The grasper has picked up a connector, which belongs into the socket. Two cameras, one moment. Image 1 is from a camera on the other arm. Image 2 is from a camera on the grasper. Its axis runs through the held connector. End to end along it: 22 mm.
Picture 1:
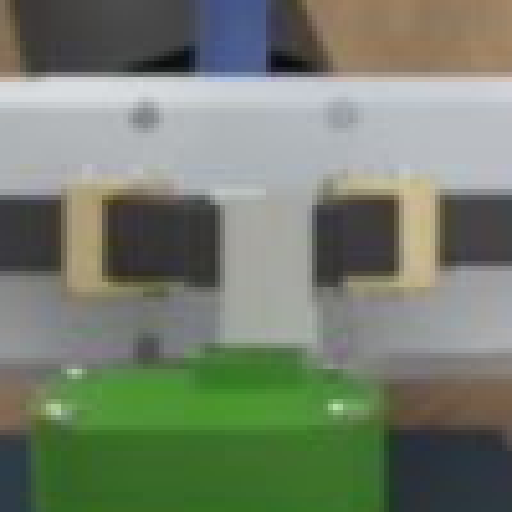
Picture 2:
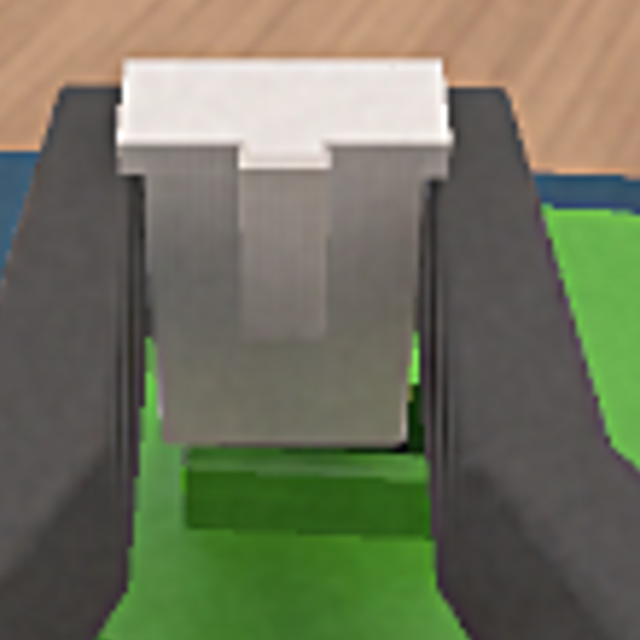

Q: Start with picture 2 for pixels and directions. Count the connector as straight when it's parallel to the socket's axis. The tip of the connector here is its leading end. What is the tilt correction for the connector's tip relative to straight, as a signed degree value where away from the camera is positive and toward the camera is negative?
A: -5°
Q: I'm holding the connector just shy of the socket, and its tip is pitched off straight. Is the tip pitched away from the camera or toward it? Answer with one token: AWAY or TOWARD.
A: AWAY
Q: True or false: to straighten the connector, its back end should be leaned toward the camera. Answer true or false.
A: false
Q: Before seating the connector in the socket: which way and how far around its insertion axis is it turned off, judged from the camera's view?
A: counterclockwise 3°
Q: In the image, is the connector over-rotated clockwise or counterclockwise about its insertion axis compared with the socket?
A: counterclockwise
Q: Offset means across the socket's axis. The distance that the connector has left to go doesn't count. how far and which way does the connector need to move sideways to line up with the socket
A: 2.7 mm right
